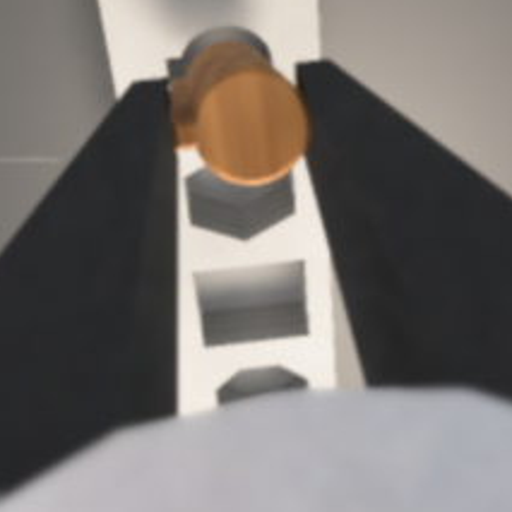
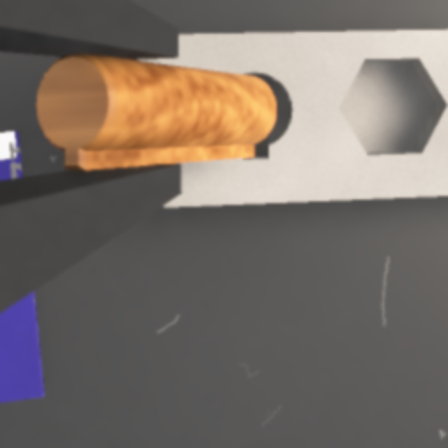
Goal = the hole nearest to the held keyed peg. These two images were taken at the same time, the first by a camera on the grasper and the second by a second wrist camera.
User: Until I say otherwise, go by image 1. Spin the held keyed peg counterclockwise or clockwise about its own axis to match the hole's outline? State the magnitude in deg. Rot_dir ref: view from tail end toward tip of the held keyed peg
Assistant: 0.0 degrees
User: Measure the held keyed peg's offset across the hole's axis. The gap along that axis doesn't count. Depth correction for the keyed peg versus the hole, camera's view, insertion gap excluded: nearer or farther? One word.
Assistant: farther
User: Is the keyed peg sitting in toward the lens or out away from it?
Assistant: in
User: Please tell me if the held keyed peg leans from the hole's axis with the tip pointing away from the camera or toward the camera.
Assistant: away
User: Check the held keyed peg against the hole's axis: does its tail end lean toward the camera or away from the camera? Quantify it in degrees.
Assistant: 28.2 degrees toward
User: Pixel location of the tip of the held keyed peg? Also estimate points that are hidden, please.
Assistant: (228,83)
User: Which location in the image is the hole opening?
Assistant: (226,65)
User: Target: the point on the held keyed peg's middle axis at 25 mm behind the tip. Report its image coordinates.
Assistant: (235,96)
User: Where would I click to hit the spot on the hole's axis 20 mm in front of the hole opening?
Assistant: (232,117)
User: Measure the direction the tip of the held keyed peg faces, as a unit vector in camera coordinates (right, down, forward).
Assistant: [-0.07, -0.12, 0.99]
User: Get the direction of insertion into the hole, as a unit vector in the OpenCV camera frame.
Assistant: [-0.08, -0.57, 0.82]
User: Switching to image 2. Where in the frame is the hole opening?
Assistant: (254,110)
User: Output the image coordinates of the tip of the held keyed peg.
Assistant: (246,110)
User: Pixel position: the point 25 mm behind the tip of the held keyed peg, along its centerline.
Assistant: (193,108)
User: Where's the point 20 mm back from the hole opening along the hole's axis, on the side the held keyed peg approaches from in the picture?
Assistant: (253,110)
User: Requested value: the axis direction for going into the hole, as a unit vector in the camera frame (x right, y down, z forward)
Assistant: [-0.10, 0.03, 0.99]
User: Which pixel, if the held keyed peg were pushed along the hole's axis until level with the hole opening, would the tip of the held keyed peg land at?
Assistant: (247,110)
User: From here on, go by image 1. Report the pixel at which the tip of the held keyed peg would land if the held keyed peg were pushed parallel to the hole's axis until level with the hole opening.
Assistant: (225,58)
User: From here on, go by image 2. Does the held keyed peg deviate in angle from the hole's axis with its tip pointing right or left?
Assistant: right
